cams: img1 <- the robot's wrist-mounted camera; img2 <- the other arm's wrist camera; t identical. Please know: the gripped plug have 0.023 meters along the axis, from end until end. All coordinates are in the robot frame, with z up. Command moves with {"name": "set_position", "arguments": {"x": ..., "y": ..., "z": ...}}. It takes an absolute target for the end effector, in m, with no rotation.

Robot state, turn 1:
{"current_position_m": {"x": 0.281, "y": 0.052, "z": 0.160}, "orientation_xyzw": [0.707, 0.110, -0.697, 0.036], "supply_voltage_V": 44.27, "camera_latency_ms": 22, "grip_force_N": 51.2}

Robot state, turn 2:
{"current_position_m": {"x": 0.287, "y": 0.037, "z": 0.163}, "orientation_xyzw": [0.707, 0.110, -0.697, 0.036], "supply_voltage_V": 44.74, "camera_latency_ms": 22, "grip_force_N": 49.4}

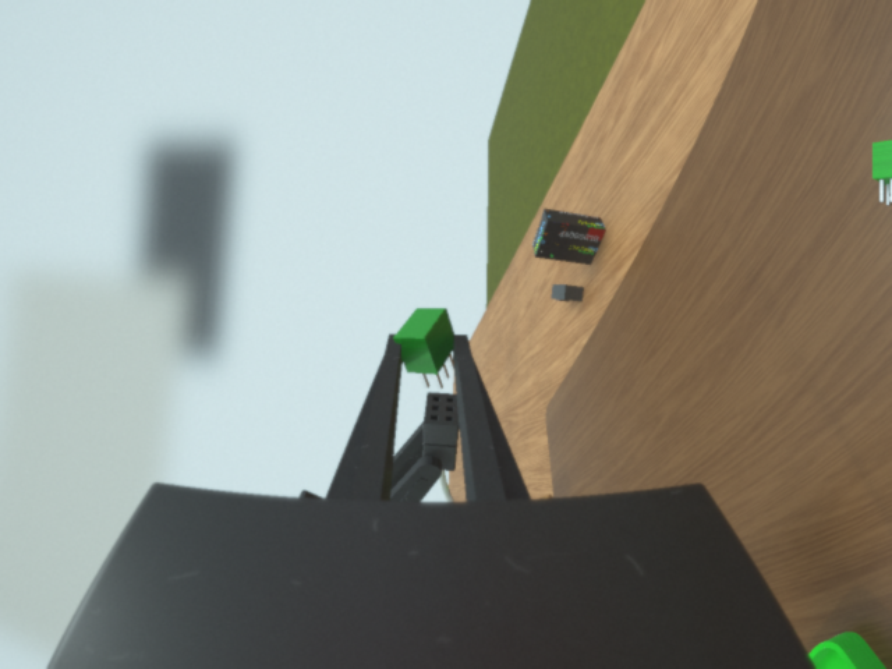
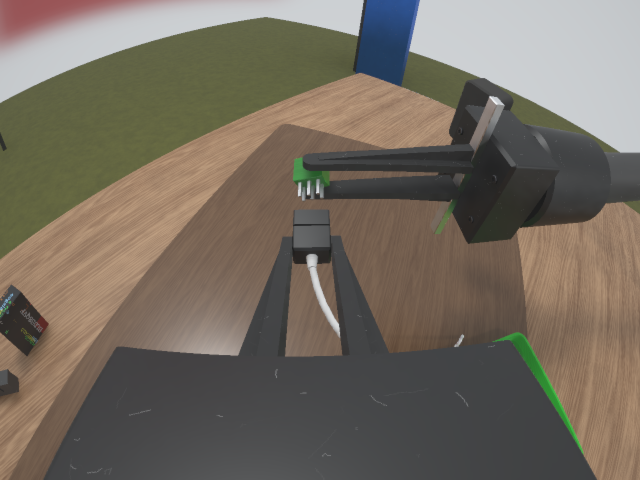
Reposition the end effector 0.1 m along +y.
{"name": "set_position", "arguments": {"x": 0.287, "y": 0.137, "z": 0.163}}
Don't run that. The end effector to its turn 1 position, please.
{"name": "set_position", "arguments": {"x": 0.281, "y": 0.052, "z": 0.160}}
